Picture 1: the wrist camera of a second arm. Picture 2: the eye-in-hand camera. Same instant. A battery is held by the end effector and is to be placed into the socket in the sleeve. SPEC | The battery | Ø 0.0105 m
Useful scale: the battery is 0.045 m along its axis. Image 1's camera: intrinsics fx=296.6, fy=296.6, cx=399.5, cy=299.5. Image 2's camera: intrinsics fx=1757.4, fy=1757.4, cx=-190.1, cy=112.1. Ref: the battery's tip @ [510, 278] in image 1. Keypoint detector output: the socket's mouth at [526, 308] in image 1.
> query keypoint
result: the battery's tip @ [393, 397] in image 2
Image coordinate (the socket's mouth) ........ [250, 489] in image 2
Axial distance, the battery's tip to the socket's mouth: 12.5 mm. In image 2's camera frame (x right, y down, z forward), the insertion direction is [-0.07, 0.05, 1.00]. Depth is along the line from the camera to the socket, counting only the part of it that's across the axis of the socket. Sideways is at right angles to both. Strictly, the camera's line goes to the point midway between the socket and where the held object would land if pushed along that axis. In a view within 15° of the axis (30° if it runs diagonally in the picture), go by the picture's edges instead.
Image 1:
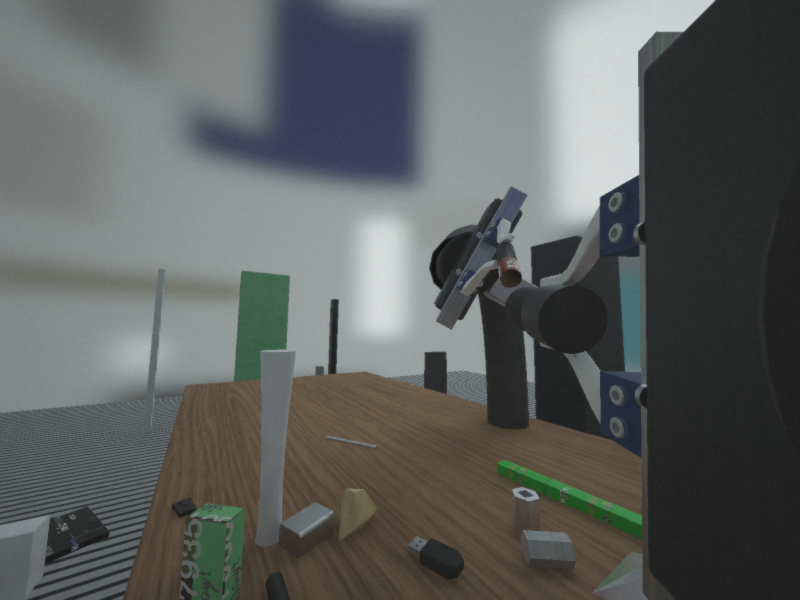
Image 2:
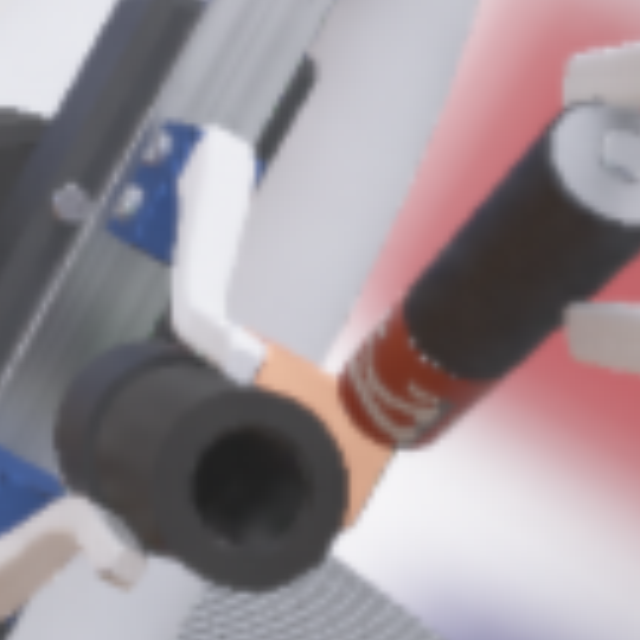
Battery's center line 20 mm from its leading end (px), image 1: [507, 263]
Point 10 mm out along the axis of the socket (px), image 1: [518, 306]
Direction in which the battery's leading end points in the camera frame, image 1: [-0.23, 0.48, -0.85]
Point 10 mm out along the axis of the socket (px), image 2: [286, 508]
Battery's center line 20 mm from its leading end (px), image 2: [482, 306]
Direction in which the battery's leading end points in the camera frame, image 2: [-0.07, 0.51, 0.86]
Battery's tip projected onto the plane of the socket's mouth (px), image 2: [341, 383]
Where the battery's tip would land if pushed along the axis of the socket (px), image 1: [520, 278]
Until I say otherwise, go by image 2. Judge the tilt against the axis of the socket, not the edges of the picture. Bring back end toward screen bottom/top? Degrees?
Toward screen bottom, 26°
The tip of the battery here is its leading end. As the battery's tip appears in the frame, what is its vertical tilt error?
Tip tilted down
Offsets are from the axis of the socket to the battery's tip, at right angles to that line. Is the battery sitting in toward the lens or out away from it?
out
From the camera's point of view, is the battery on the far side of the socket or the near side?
The far side
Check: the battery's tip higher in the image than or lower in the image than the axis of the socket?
Higher
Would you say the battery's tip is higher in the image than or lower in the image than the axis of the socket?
Higher
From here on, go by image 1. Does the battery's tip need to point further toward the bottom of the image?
No
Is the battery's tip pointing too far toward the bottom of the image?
Yes
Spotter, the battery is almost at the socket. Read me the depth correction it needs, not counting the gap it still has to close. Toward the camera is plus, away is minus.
-4.8 mm
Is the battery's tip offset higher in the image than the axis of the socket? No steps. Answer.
Yes
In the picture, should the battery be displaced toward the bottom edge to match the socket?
Yes
